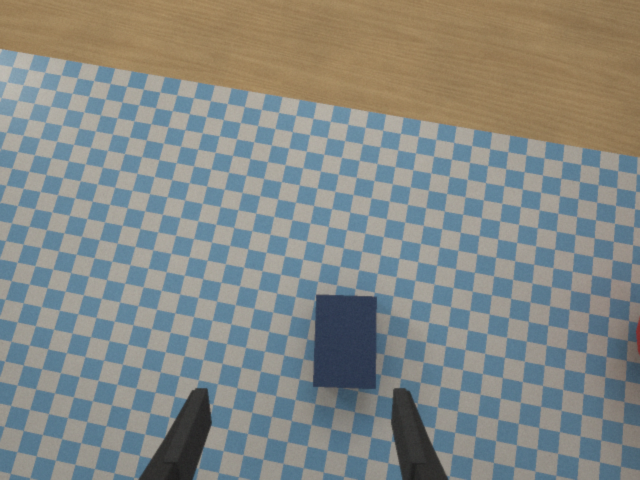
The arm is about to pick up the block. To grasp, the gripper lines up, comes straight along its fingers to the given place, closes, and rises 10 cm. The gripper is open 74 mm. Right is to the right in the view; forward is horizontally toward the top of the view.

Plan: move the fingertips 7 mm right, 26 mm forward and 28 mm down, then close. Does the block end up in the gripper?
No

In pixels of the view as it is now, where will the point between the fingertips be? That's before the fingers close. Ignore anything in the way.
[319, 335]

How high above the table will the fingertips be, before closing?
26 mm

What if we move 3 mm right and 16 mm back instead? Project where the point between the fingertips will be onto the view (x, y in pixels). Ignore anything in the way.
[307, 447]

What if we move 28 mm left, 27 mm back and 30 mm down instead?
[244, 451]
